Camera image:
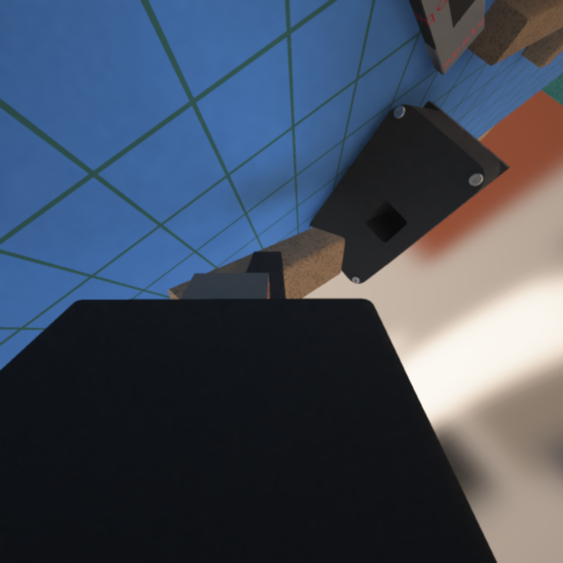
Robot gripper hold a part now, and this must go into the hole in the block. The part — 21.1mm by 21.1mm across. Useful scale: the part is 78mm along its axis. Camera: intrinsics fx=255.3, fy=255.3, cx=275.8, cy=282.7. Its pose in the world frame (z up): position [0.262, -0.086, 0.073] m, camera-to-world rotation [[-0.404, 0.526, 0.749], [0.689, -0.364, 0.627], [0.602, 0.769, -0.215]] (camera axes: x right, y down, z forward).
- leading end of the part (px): (325, 251)
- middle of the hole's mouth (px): (385, 222)
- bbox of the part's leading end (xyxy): [308, 226, 345, 275]
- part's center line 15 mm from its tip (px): (306, 261)
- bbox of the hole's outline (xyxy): [364, 199, 408, 244]
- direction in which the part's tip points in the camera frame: [0.72, -0.40, 0.57]
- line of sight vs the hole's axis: 25°
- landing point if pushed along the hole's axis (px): (382, 222)
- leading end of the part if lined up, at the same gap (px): (328, 251)
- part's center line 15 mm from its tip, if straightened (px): (307, 259)
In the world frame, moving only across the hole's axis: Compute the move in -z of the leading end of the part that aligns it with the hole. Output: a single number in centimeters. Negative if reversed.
-0.14
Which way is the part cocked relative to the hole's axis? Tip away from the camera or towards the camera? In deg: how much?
4° towards
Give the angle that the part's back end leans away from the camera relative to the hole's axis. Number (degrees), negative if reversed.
4
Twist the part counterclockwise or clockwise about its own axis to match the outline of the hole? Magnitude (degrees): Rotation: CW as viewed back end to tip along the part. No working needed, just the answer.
32° clockwise
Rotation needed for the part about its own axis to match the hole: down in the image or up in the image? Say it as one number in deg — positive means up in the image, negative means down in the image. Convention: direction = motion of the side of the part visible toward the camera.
-32
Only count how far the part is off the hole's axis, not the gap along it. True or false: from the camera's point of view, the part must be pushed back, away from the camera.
False
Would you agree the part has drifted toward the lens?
No
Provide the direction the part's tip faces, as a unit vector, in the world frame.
[-0.08, 1.00, 0.01]
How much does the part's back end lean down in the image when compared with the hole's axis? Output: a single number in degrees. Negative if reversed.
1
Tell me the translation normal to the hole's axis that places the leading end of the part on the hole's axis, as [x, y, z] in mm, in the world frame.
[-1.4, 0.0, 1.4]
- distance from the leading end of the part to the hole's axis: 0.19 cm
